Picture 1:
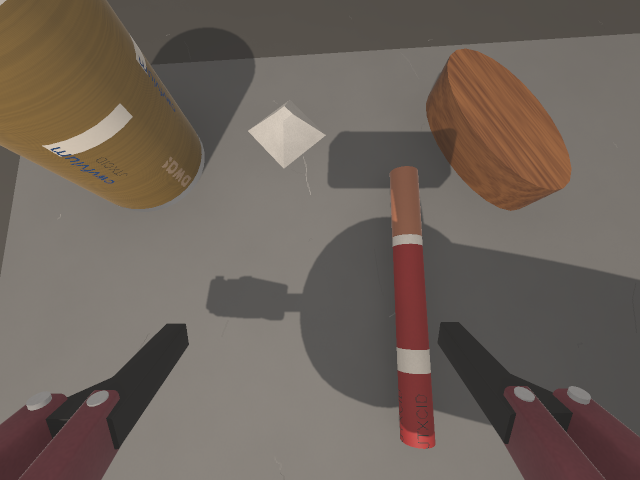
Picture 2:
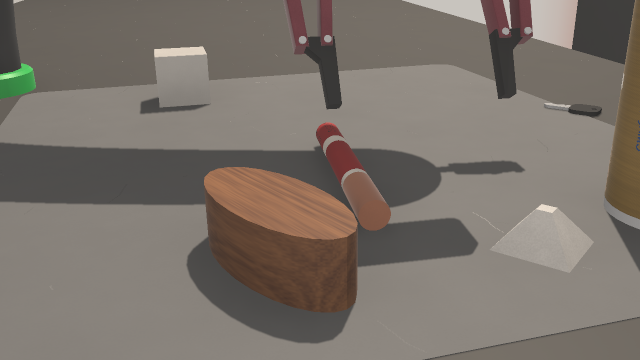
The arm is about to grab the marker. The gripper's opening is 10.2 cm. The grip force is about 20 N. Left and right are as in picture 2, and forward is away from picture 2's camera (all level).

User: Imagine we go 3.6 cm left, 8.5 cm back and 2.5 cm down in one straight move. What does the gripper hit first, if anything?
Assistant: The oval block
